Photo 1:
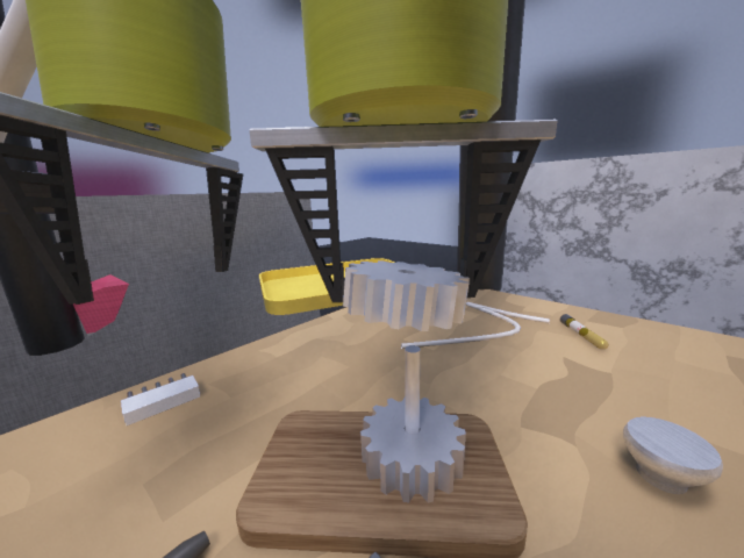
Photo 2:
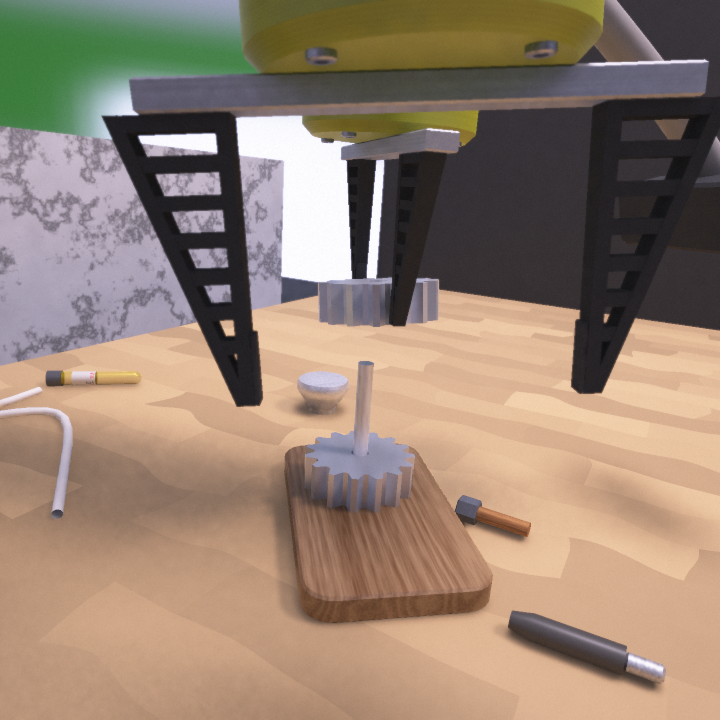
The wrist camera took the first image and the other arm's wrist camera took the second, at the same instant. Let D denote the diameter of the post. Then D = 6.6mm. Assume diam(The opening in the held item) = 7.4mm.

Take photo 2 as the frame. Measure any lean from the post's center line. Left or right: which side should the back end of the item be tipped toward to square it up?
Right
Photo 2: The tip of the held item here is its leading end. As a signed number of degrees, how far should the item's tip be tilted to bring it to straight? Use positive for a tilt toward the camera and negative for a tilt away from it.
-5°
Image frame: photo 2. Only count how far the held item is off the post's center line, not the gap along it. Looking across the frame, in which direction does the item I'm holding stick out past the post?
To the right.
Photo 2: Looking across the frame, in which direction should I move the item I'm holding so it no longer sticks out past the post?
To the left.
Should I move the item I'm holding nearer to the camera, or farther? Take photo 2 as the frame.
I should move it farther.
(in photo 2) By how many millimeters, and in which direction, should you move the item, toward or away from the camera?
3.4 mm away from the camera
